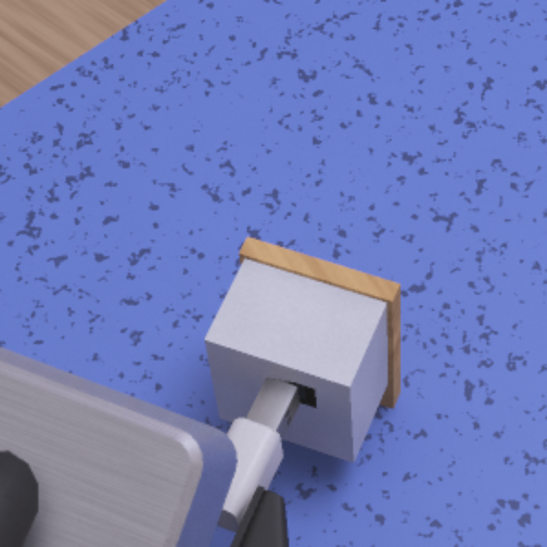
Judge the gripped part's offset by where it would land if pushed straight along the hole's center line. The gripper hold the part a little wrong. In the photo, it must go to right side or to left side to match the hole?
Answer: Right side
